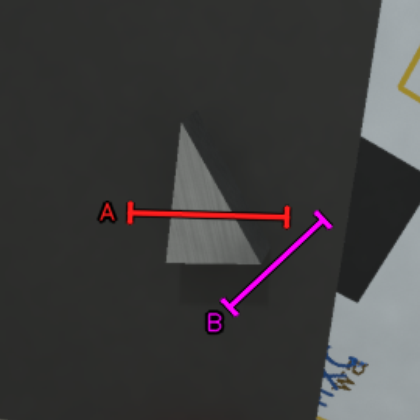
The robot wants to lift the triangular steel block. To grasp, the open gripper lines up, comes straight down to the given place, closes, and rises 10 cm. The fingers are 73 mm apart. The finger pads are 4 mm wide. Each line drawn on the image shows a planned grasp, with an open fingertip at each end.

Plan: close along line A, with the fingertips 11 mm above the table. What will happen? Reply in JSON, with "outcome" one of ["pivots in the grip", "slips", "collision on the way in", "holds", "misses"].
{"outcome": "holds"}
